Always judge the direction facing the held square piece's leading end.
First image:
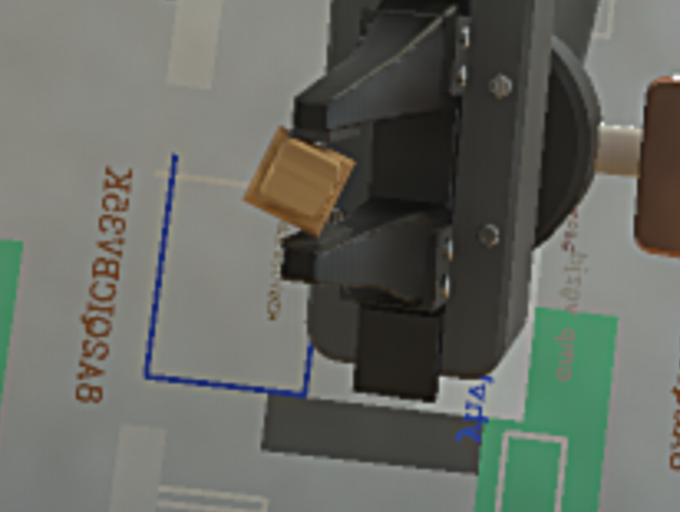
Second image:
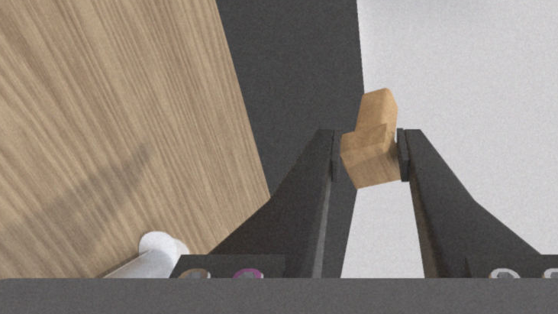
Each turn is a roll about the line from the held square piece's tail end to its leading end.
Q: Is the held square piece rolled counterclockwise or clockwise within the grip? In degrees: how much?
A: clockwise, 22°
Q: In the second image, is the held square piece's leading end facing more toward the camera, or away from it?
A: away
